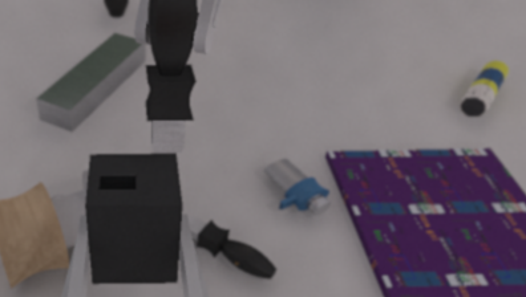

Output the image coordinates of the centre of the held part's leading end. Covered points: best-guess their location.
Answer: (167, 149)
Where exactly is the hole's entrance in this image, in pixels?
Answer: (117, 182)
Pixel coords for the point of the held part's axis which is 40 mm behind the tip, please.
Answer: (171, 31)
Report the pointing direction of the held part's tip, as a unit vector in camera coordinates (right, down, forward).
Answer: [0.01, 0.83, 0.56]
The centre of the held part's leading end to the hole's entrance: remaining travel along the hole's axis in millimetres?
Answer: 8.1 mm
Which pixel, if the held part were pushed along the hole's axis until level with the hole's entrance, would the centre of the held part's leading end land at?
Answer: (166, 168)
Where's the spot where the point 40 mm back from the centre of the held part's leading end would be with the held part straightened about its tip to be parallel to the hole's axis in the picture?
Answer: (171, 35)
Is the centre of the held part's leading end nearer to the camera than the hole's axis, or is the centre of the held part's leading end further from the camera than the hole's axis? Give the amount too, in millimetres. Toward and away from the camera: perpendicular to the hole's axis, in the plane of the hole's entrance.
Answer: Further, 7.4 mm
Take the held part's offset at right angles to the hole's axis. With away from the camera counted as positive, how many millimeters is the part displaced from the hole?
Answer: 7.4 mm
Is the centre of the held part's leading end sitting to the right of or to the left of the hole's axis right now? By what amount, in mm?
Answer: Right, 16.5 mm
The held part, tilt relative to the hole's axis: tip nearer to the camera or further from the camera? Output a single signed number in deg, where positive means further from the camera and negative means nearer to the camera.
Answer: -4.6
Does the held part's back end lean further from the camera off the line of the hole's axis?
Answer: Yes
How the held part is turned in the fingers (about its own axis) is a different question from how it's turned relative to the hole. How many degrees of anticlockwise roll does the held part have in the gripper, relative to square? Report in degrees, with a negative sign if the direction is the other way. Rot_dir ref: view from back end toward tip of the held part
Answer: 23.0
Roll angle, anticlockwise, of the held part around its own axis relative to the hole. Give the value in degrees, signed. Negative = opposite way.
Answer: 0.8
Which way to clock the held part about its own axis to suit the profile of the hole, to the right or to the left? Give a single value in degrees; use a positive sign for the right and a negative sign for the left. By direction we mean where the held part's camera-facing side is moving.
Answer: -0.8
